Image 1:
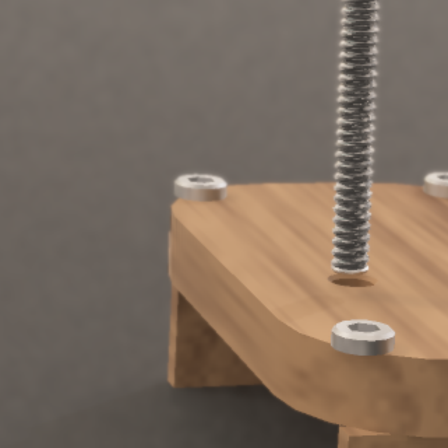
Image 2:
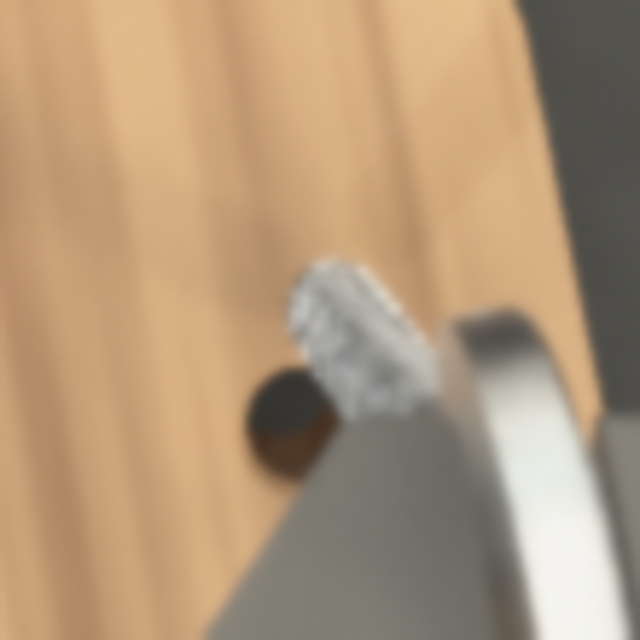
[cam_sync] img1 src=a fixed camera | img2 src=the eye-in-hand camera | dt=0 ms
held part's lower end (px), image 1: [349, 270]
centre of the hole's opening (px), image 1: [352, 280]
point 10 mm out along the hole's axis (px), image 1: [358, 186]
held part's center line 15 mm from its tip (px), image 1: [355, 126]
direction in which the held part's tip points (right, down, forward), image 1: [-0.06, 0.95, 0.29]
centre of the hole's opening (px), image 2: [301, 427]
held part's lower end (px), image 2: [334, 309]
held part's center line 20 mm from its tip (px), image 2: [425, 435]
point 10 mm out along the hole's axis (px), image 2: [333, 499]
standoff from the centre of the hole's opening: 2 mm
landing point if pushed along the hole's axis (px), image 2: [326, 295]
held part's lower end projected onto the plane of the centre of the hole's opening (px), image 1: [348, 292]
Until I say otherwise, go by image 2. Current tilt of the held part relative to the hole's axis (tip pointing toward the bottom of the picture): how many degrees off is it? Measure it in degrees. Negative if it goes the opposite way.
1
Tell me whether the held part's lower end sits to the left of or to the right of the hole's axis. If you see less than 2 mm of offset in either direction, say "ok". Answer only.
ok
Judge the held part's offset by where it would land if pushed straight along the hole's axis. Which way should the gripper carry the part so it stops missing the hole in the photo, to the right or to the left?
It should carry it to the left.
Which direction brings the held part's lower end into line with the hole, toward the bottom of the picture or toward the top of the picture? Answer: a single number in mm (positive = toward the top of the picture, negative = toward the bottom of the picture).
-5
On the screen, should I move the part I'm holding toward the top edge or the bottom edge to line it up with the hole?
bottom
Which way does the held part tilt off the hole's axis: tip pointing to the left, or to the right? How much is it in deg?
1° left
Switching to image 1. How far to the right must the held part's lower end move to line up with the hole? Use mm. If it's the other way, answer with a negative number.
0
